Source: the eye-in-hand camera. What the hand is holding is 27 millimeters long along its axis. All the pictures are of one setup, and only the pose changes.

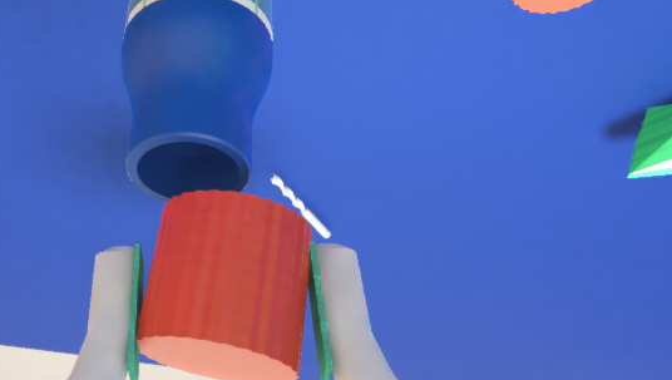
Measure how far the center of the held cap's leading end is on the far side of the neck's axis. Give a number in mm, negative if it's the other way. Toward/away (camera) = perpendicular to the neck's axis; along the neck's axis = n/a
7.7
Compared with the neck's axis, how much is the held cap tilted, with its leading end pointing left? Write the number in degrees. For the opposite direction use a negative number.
-6.9
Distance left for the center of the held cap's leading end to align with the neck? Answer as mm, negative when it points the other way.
10.1

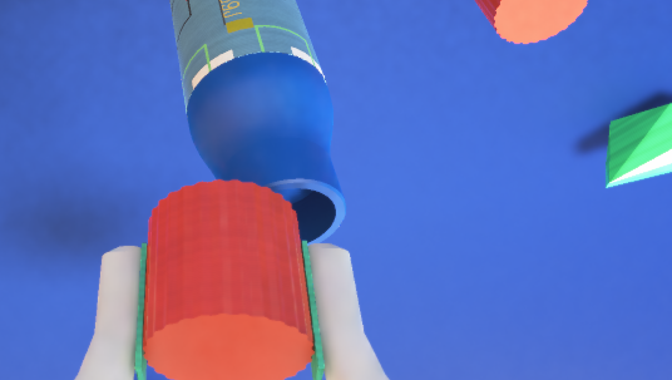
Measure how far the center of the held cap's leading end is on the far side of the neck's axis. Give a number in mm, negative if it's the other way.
-5.1
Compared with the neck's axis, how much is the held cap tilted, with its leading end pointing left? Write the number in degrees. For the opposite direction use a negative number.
-6.4
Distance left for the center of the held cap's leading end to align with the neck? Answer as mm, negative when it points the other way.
-13.0

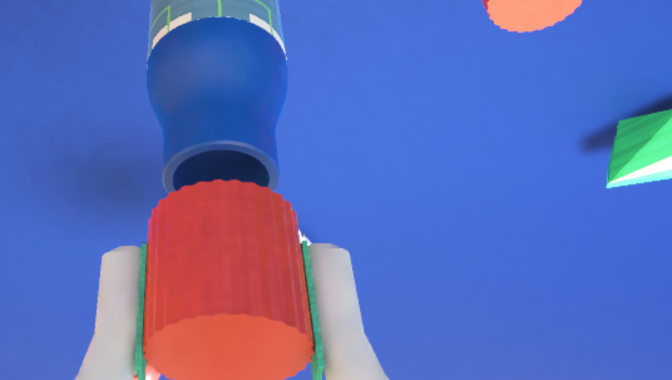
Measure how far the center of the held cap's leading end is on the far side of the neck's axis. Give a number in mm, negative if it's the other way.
0.0
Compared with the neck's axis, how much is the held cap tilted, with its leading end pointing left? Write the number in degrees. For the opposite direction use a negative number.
0.0
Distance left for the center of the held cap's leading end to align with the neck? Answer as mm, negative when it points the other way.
0.0

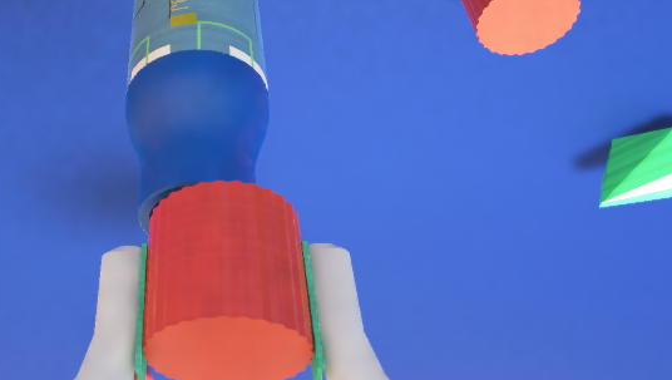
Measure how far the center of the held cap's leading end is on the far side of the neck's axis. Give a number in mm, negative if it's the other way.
-2.8
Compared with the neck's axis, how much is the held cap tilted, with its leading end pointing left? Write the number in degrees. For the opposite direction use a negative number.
-0.7
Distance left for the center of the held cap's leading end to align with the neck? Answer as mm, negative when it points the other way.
5.2

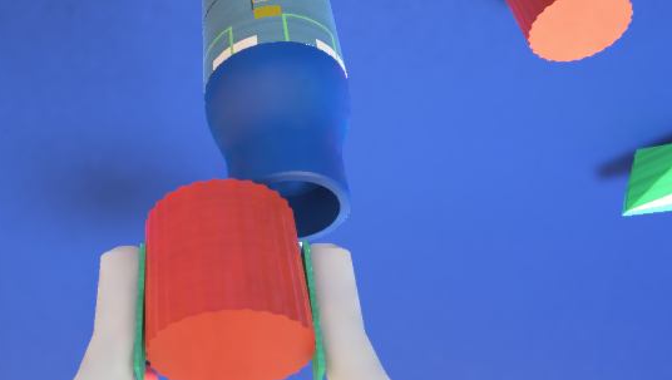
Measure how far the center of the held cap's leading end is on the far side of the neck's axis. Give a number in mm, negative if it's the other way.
-3.3
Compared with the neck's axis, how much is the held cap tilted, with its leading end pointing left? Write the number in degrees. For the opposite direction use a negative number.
2.5
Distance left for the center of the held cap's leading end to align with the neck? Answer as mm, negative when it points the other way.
-14.5

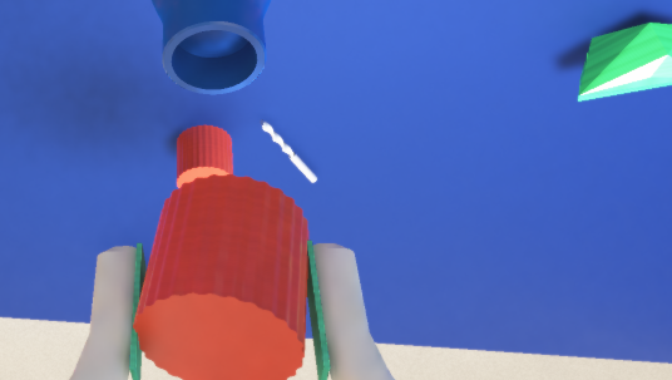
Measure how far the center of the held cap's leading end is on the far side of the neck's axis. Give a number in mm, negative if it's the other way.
3.1
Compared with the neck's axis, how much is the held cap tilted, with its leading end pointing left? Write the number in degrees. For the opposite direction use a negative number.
-8.5
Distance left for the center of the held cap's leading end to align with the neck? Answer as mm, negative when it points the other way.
2.7

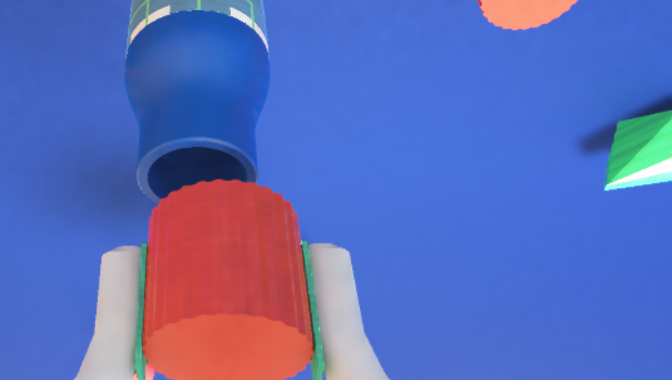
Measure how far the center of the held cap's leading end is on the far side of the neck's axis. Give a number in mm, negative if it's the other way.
4.7
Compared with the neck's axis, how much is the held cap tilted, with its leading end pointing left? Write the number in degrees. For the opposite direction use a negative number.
0.0
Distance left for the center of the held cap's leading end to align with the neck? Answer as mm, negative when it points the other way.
5.2

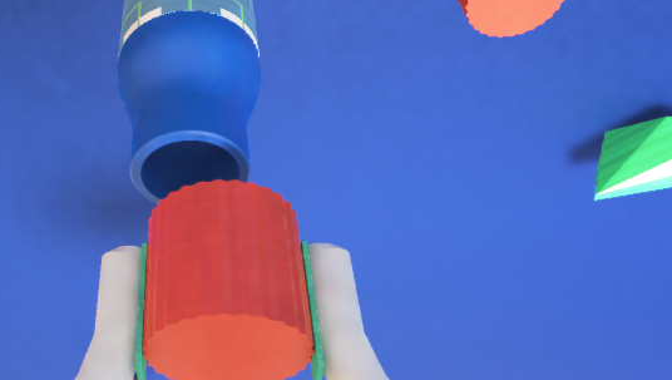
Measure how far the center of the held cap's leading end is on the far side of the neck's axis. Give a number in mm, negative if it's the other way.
5.0
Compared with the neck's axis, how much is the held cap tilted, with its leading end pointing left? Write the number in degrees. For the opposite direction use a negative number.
-0.6
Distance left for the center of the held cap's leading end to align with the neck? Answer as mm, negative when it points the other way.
6.3
